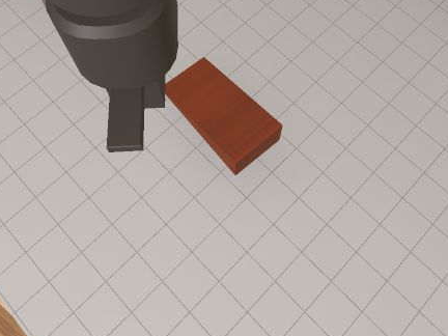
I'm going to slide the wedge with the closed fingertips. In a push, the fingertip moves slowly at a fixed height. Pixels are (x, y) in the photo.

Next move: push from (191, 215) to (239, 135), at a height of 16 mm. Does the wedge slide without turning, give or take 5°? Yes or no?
No
